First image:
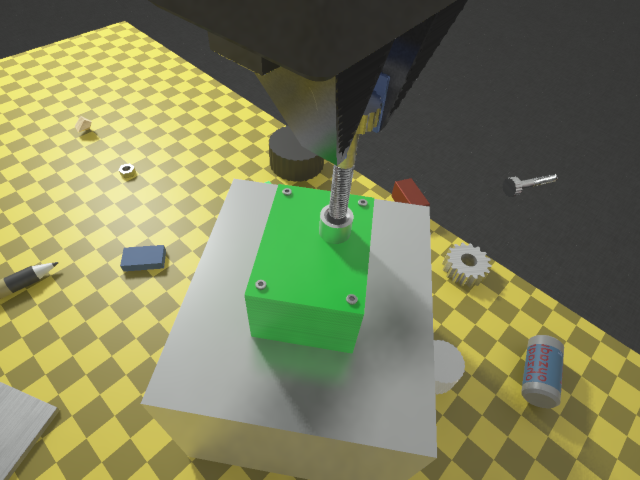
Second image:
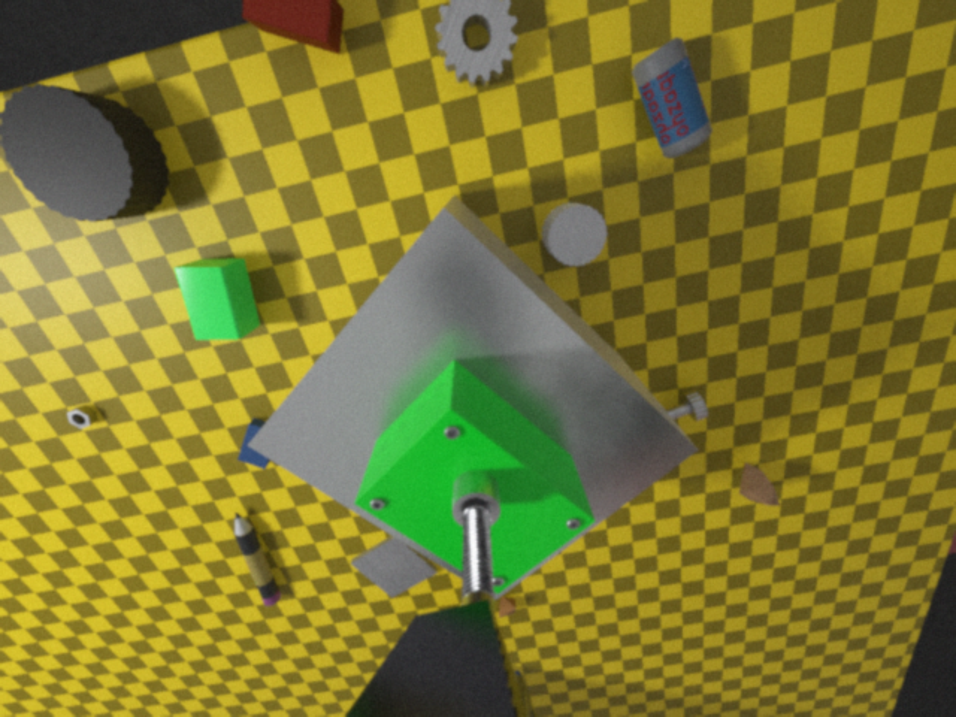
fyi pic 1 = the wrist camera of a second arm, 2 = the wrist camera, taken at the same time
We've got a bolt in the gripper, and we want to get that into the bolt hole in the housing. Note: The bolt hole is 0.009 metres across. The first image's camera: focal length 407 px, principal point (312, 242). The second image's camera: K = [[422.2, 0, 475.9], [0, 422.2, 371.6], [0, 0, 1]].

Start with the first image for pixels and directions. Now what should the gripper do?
It's lined up and straight, so slide it straight in.
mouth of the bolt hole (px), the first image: (336, 215)
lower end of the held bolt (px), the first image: (337, 212)
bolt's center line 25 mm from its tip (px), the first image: (343, 168)
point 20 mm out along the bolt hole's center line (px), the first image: (341, 181)
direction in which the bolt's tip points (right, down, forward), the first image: [-0.04, 0.62, 0.78]
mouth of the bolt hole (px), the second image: (476, 511)
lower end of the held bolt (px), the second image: (476, 515)
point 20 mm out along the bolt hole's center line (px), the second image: (477, 567)
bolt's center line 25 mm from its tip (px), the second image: (478, 590)
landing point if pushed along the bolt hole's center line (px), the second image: (476, 511)
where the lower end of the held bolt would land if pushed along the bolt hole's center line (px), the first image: (337, 215)
